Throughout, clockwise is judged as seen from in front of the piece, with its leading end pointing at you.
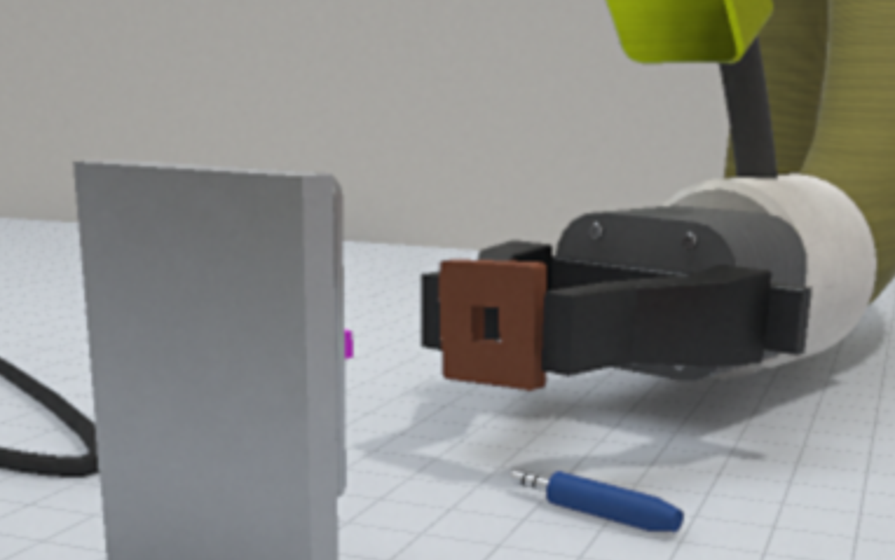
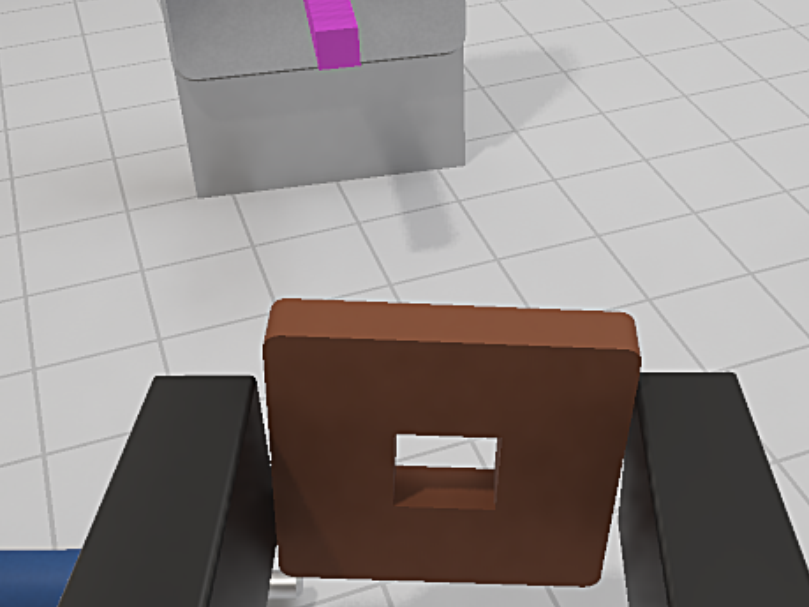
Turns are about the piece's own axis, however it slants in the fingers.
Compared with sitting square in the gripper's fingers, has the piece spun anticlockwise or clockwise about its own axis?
Anticlockwise
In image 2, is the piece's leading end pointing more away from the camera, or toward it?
Away
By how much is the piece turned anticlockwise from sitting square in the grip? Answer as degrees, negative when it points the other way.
4
